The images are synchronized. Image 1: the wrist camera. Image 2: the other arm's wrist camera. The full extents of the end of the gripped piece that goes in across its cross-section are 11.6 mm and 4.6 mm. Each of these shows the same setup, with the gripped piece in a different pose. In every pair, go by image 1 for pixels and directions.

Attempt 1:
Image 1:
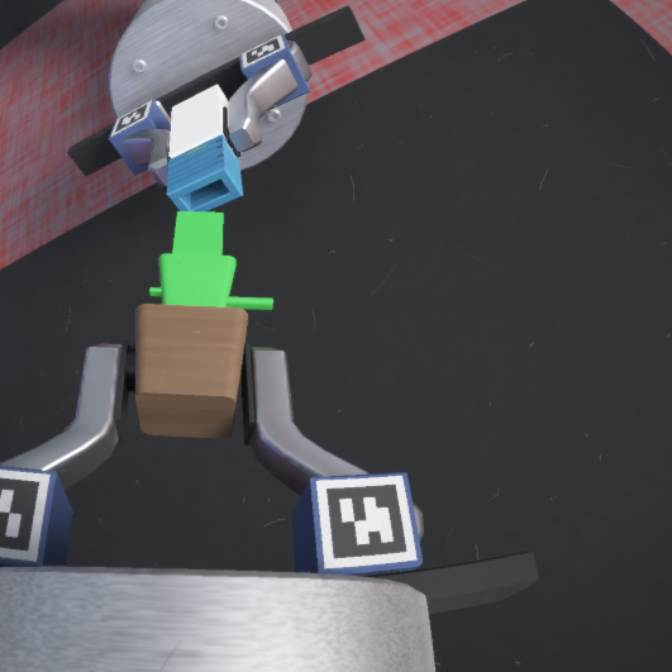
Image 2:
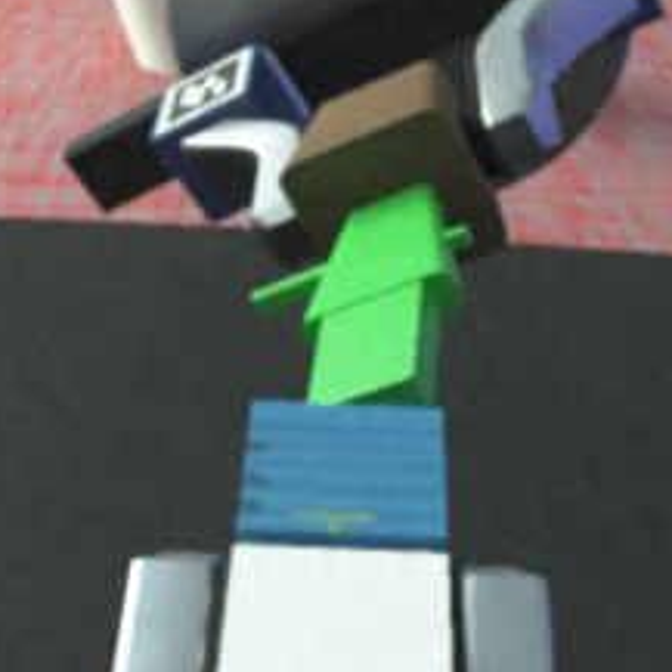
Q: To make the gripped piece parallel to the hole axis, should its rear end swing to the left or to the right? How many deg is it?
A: 3 degrees right
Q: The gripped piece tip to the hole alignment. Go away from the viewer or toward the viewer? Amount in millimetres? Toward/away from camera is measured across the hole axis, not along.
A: 2 mm toward
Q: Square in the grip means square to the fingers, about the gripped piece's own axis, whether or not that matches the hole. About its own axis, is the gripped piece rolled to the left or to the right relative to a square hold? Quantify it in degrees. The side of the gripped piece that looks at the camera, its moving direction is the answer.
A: 2 degrees left
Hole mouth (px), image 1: [205, 195]
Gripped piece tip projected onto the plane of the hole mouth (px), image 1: [200, 202]

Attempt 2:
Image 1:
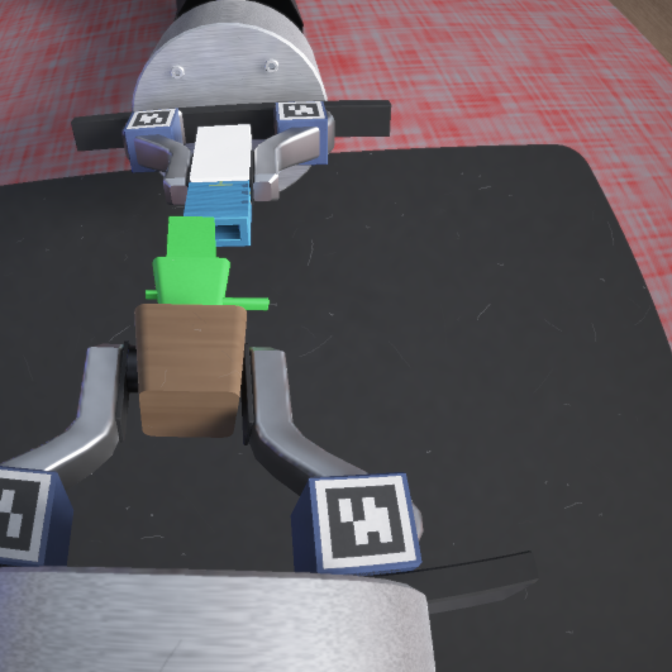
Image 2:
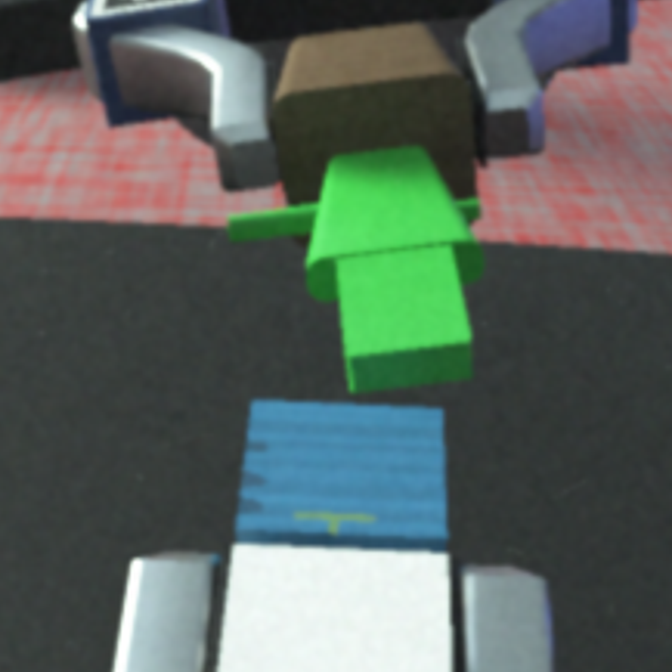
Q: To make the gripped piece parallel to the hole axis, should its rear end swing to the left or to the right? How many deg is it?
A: 5 degrees left
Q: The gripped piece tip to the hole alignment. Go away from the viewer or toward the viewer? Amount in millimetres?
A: 5 mm away
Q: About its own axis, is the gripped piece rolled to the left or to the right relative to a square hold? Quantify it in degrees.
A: 0 degrees
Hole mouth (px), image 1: [217, 233]
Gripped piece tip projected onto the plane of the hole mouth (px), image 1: [192, 214]

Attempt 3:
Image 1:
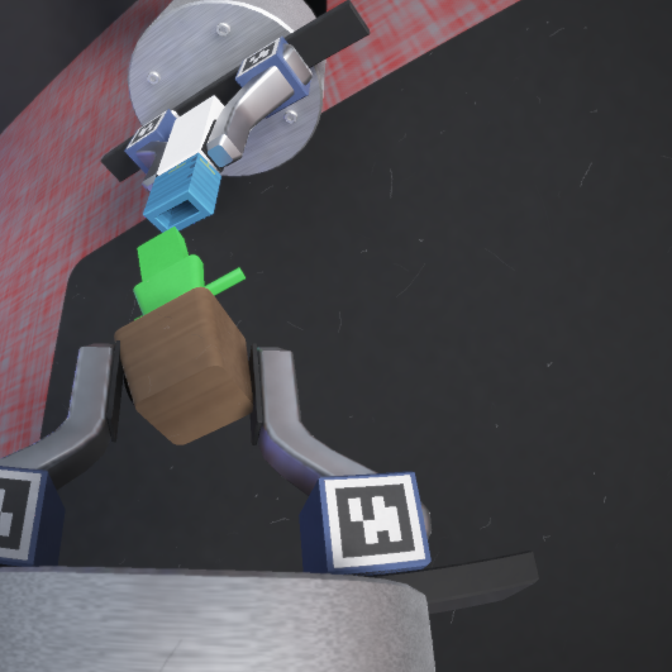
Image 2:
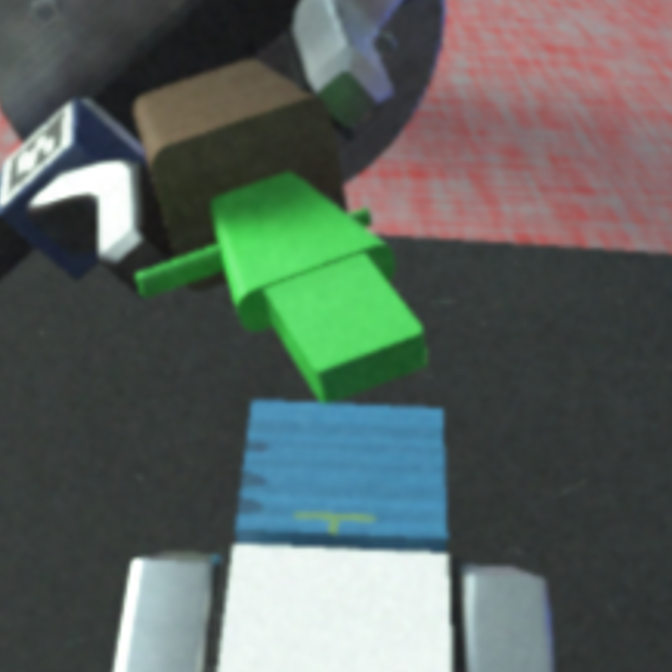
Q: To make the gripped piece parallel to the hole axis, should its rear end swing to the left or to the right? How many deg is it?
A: 16 degrees left
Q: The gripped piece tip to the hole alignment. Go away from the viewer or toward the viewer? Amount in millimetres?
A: 1 mm toward
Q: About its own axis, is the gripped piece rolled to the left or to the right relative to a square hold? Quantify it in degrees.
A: 30 degrees left
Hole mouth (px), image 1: [177, 215]
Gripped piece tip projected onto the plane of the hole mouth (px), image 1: [168, 216]

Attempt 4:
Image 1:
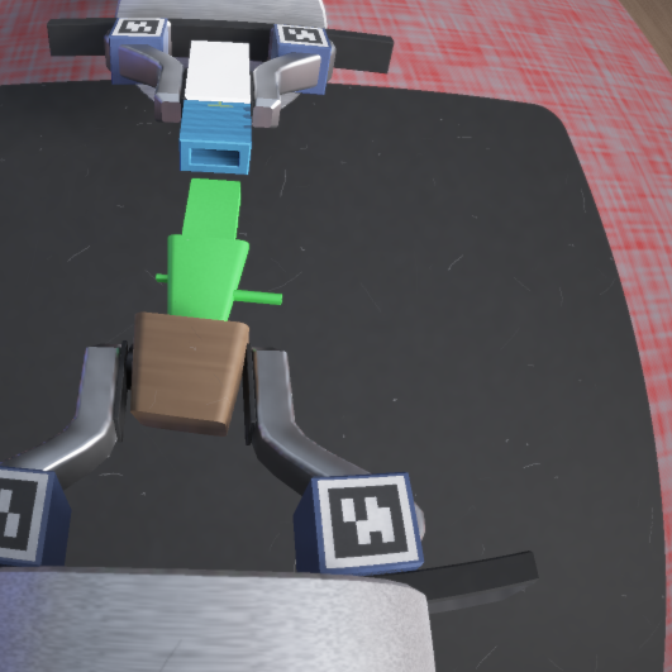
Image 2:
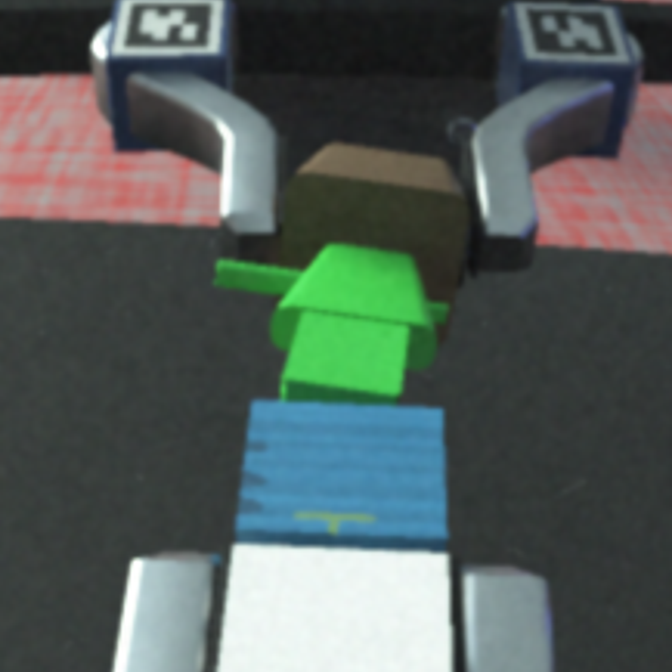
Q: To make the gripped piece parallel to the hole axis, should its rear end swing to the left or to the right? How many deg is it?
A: 4 degrees right
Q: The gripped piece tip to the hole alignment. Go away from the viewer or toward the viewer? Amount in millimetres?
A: 2 mm toward
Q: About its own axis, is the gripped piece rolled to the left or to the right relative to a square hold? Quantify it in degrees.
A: 6 degrees left
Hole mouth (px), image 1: [214, 158]
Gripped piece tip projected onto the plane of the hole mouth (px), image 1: [217, 163]

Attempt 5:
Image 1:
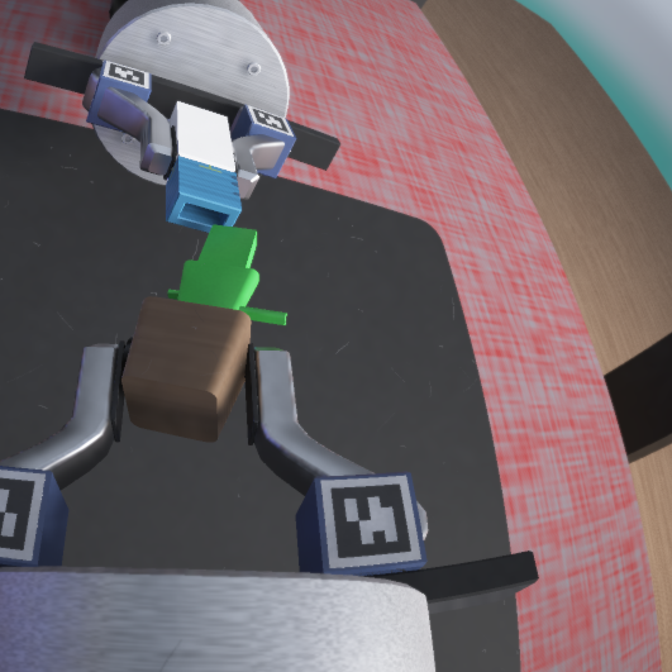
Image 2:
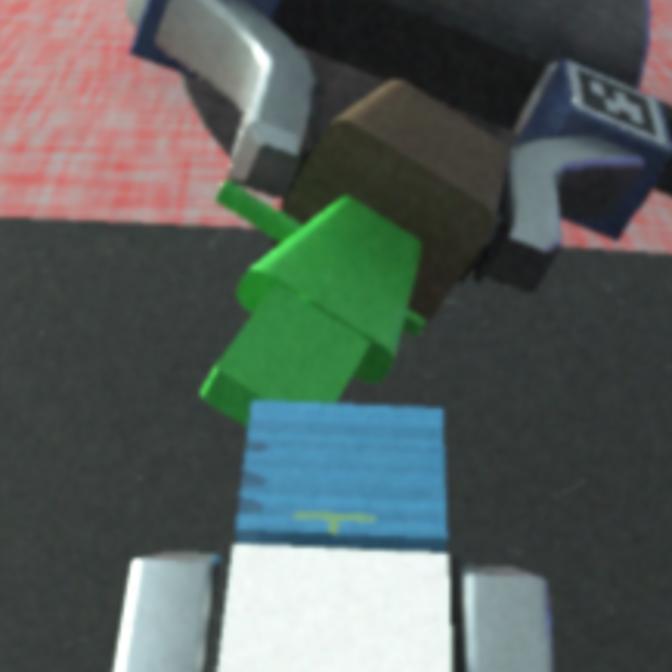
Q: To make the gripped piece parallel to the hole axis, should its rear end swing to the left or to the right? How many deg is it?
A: 16 degrees right
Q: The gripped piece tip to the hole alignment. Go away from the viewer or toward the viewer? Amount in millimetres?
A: 4 mm toward
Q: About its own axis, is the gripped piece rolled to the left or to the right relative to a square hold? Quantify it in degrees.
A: 4 degrees left
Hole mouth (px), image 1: [203, 216]
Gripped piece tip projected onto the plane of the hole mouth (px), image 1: [233, 224]

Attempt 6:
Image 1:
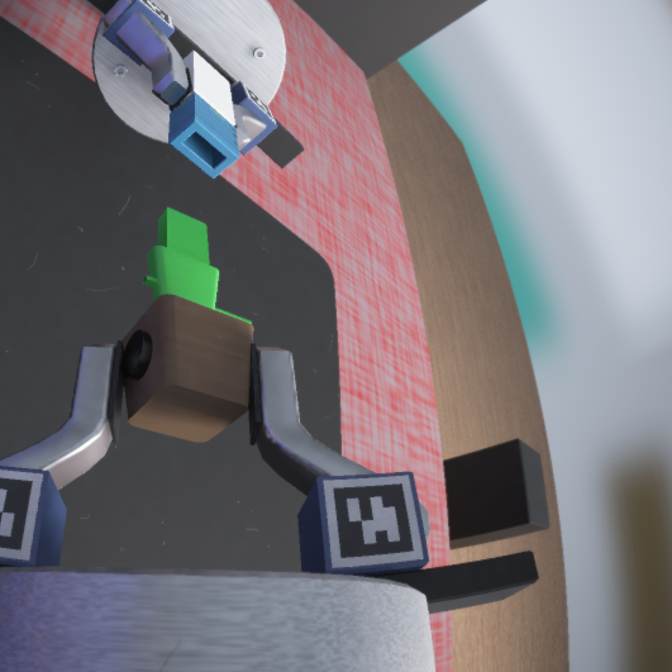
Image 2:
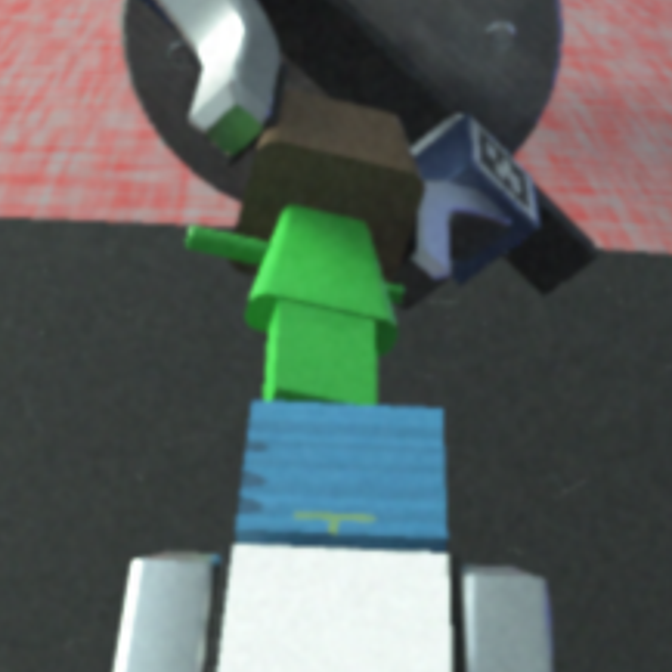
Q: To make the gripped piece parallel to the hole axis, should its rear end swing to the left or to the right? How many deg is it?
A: 1 degree left
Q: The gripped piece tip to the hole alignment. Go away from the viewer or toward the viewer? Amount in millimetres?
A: 10 mm toward
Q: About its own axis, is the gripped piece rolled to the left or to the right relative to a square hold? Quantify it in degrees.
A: 30 degrees right
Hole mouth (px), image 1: [204, 150]
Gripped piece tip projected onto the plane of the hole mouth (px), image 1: [183, 181]
